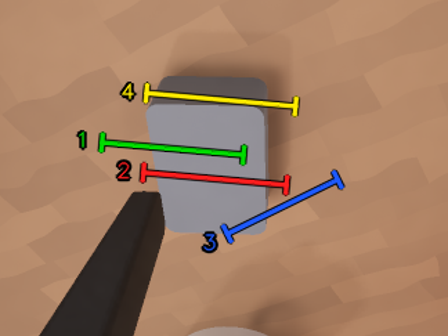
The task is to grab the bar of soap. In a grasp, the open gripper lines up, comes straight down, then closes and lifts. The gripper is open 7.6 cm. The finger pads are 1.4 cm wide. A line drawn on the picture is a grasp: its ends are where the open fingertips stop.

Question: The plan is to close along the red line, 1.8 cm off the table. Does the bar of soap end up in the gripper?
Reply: Yes
